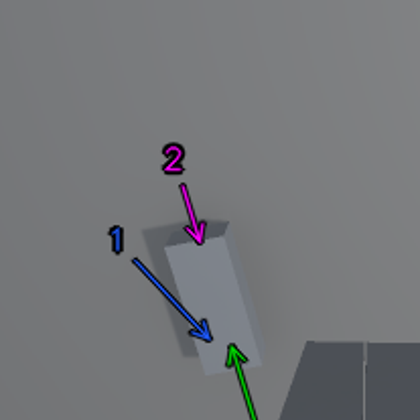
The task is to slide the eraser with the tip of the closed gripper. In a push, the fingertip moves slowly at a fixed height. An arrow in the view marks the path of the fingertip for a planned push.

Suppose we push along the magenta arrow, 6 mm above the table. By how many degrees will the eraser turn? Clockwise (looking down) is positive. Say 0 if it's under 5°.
0

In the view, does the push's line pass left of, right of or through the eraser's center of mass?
Through it

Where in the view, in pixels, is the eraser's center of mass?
(217, 299)

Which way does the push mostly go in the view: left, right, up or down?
down

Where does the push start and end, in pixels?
From (182, 185) to (199, 241)
